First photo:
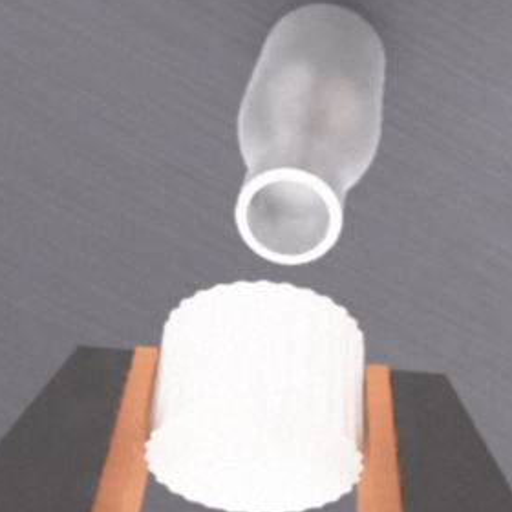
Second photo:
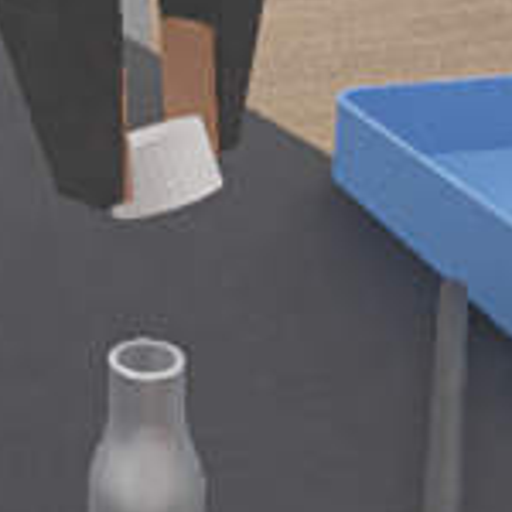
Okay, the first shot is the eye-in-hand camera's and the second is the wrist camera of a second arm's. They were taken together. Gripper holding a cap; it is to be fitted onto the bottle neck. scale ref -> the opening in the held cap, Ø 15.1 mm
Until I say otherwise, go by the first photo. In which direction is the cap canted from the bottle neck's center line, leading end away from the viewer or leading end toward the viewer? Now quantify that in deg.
Toward, 21 degrees
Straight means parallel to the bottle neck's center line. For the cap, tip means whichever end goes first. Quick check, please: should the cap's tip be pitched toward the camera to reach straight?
No
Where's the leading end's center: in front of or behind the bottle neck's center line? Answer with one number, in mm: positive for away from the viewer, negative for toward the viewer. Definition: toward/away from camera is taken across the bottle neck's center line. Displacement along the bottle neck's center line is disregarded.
-6
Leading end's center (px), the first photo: [263, 341]
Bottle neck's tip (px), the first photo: [288, 218]
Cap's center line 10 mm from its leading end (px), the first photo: [255, 436]
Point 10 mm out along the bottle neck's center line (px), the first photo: [279, 257]
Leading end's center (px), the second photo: [167, 199]
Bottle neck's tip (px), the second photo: [146, 357]
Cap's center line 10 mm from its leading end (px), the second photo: [150, 147]
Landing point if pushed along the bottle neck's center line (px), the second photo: [166, 371]
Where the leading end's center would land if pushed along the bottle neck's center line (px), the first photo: [299, 178]
